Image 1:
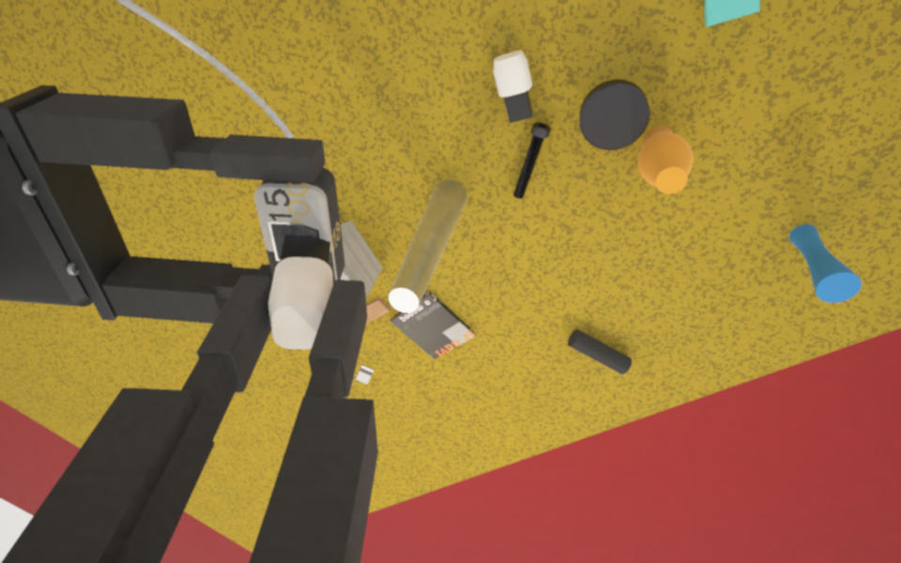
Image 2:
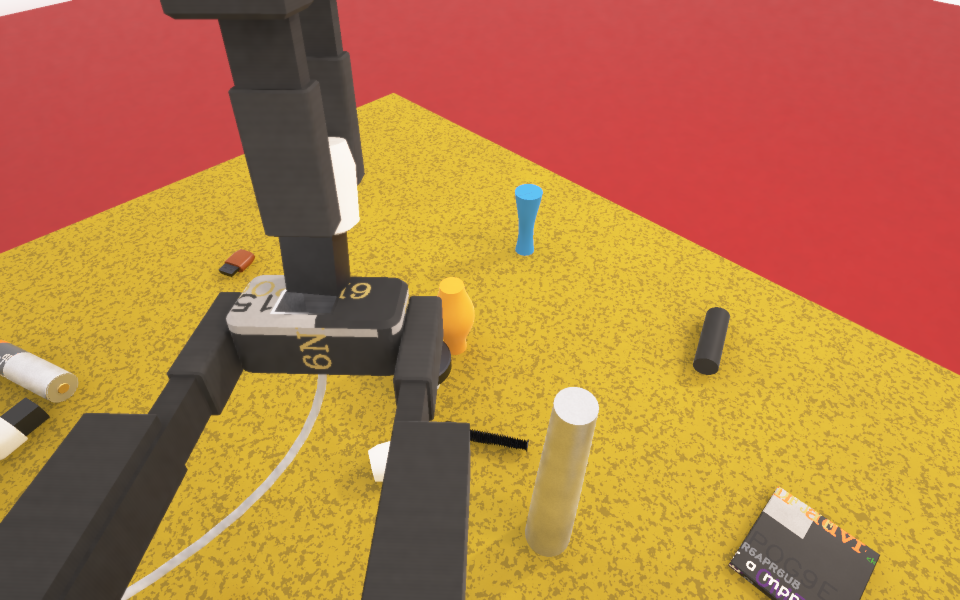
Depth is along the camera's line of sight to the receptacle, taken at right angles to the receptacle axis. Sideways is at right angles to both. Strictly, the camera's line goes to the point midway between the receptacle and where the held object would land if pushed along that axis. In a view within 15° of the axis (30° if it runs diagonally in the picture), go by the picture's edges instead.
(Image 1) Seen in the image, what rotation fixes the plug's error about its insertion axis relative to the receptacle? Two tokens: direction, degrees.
anticlockwise 7

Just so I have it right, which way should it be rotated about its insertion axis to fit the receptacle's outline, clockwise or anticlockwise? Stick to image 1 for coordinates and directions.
Anticlockwise

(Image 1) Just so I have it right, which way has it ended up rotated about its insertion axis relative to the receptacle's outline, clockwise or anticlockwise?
Clockwise

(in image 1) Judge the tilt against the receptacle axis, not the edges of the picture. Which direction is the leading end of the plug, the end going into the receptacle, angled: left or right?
left

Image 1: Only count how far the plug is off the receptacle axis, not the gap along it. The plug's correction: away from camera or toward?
Toward the camera.

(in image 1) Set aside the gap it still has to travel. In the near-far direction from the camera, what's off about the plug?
It's too far from the camera.

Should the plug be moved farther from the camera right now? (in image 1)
No

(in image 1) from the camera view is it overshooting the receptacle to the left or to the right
to the right
